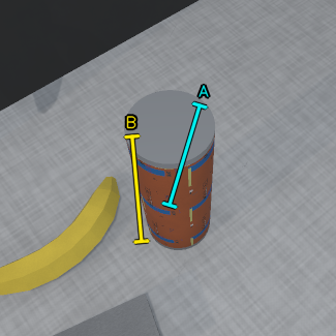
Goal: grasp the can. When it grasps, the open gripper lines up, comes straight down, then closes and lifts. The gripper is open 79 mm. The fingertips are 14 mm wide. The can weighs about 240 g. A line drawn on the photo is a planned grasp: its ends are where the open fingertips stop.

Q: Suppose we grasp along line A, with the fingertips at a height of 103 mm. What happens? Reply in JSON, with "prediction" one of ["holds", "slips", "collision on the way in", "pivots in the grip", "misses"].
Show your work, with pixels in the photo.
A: Open fingertips: (169, 205) and (199, 105)
Way in: clear.
The fingers overlap it by 31 mm from their tips.
Width at the pads: 53 mm
Once gripped, the pads press on it about 5° from head-on.
Weight: about 240 g
Center of mass: (175, 182), 8 mm horizontally from the middle of where it's gripped
The pads can hold that.
Answer: {"prediction": "holds"}
